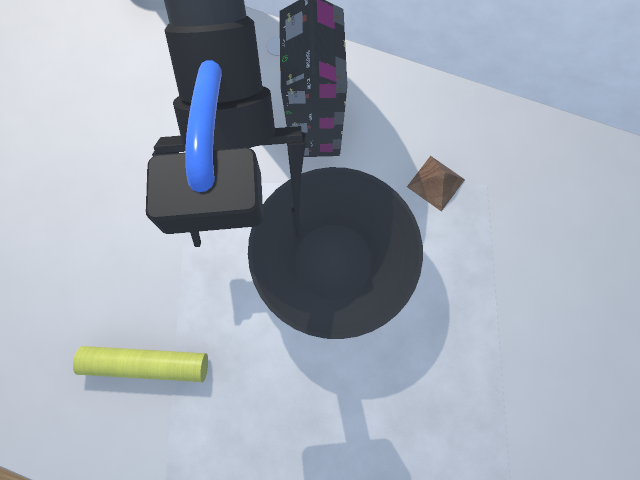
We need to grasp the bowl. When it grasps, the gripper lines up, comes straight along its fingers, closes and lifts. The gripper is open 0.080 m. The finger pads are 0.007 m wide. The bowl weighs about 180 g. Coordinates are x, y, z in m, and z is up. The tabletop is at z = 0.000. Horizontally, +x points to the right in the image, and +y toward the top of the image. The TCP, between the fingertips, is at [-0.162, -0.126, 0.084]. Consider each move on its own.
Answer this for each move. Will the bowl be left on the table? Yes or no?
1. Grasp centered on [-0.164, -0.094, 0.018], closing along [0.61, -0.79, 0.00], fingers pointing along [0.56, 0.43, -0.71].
Yes
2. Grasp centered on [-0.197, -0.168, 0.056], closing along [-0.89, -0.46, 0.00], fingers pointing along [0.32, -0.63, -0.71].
Yes
